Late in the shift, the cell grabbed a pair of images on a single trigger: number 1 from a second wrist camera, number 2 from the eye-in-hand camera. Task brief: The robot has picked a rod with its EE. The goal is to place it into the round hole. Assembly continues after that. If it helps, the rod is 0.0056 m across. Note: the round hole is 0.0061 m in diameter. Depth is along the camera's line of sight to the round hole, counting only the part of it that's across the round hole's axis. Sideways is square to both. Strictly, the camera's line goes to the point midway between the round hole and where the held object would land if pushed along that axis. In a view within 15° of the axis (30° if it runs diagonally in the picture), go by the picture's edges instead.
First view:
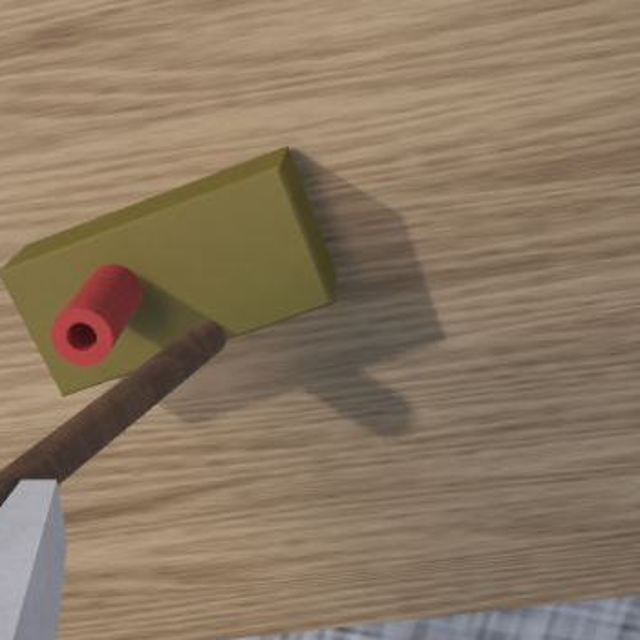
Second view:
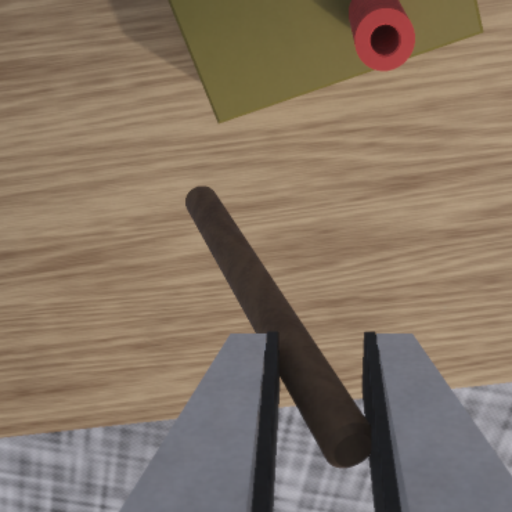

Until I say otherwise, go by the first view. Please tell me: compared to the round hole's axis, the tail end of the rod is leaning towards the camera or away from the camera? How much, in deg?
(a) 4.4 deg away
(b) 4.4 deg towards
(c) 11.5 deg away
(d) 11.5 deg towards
c

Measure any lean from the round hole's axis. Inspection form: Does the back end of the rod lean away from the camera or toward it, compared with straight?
The back end leans 11.5° away from the camera.

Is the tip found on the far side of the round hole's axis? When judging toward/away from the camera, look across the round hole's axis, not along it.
no
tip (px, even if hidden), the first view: (212, 334)
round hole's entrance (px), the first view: (81, 337)
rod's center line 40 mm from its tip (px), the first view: (67, 448)
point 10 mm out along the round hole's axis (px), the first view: (68, 356)
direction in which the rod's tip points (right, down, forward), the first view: [0.37, -0.44, 0.82]
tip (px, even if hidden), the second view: (200, 199)
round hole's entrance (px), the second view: (384, 40)
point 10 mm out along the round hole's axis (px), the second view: (389, 51)
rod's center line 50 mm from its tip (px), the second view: (288, 345)
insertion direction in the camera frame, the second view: [0.00, -0.53, 0.85]
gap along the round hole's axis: 45 mm
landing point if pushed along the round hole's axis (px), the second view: (223, 120)
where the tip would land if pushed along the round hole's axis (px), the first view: (244, 253)
